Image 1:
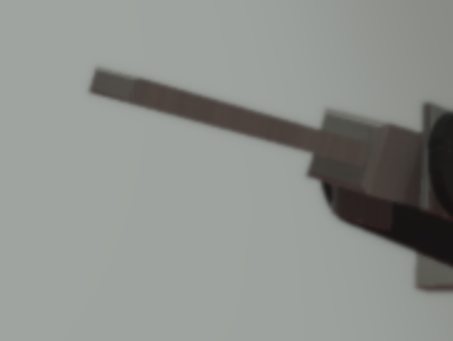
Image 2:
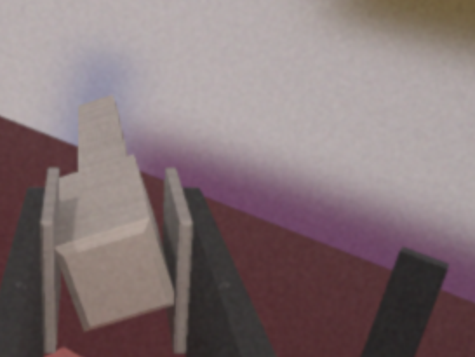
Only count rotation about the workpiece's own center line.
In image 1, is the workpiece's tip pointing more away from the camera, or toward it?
toward

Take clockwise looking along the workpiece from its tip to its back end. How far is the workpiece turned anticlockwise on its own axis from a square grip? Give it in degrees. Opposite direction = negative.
-18

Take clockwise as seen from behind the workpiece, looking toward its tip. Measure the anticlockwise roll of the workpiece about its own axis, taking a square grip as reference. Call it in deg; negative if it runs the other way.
18

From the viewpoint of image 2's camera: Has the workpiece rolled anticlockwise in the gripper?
yes
